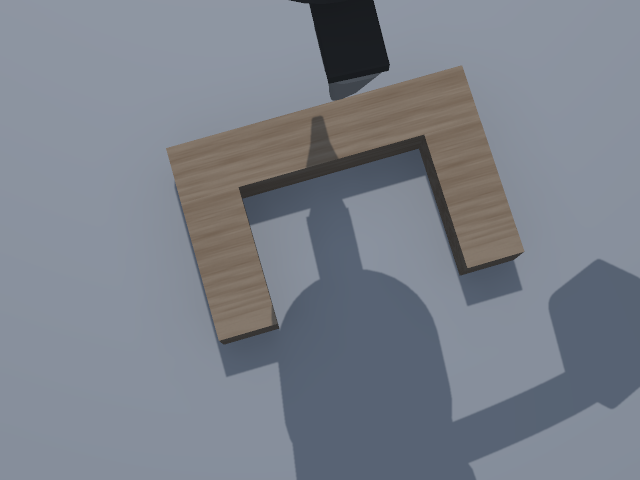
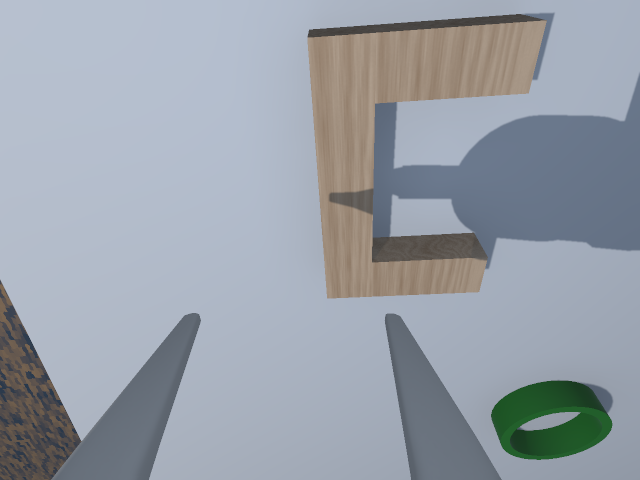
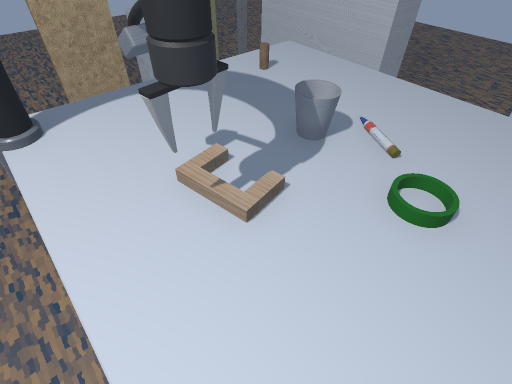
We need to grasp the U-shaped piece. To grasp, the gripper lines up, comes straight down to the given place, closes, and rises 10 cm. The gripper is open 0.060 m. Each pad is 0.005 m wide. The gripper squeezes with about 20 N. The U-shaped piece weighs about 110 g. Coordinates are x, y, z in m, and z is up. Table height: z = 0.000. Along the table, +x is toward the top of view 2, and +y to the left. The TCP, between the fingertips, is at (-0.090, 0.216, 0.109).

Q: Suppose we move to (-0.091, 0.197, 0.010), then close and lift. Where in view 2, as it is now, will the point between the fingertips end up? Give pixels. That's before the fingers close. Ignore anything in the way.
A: (339, 179)

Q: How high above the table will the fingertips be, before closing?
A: 0.010 m

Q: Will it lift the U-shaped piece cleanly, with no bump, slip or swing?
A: Yes

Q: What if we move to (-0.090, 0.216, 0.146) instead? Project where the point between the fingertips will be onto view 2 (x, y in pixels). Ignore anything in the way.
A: (282, 432)

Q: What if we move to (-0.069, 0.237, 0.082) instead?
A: (235, 216)

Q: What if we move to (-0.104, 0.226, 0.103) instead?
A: (266, 331)

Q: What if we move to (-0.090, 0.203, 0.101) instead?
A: (333, 301)

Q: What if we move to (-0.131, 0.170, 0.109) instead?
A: (416, 390)

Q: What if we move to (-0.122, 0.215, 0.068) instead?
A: (302, 298)

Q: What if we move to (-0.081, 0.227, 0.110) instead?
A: (257, 300)

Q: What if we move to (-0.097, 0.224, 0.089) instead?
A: (275, 288)
